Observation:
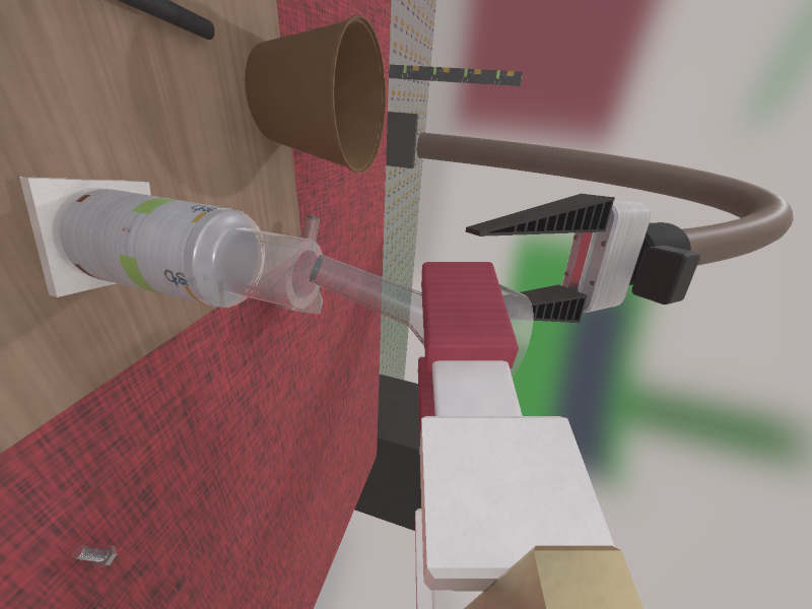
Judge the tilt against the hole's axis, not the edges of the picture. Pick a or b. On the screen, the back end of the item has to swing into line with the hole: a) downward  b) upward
b
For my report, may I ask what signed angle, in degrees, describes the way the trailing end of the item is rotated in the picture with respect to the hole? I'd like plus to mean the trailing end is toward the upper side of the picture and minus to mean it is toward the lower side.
-11°
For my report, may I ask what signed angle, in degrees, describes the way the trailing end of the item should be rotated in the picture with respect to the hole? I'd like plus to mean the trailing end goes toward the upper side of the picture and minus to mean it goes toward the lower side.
+11°
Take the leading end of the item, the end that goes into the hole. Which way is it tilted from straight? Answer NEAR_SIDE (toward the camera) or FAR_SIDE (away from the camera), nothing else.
NEAR_SIDE
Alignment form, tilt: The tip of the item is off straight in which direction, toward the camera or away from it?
The tip is off straight by 18° toward the camera.
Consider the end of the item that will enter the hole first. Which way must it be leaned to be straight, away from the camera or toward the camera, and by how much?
Away from the camera, 18°
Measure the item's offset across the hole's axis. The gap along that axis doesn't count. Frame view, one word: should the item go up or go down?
down
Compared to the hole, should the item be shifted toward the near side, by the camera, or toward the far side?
Toward the far side, 2.7 mm.
